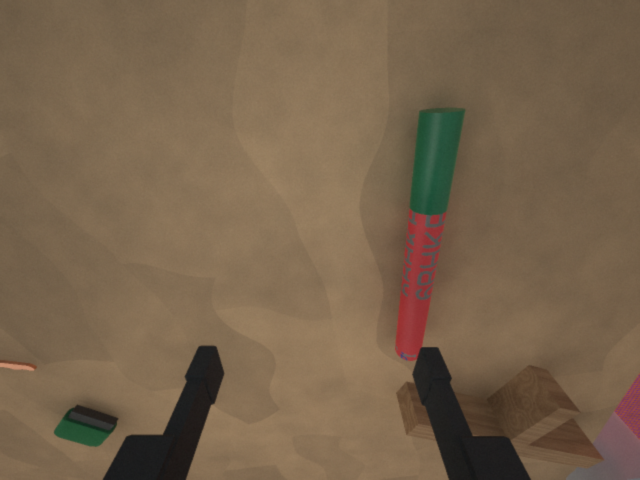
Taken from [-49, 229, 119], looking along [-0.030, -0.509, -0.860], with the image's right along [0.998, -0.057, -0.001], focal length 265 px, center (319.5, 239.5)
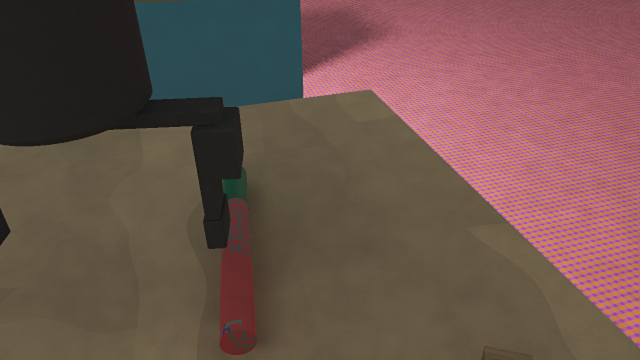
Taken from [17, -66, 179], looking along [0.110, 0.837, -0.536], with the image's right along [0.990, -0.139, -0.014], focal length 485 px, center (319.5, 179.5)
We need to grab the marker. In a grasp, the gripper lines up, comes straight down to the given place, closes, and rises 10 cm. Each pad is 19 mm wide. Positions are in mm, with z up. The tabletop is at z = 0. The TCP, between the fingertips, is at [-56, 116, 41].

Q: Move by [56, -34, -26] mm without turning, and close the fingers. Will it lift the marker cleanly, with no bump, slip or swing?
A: No

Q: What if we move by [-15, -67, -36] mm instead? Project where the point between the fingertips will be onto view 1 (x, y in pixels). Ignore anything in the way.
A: [303, 374]

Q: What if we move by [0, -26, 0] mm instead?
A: [321, 391]

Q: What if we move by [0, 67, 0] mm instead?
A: [306, 238]

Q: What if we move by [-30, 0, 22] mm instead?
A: [243, 412]

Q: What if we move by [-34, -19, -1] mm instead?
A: [254, 383]

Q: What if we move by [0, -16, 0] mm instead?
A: [320, 380]
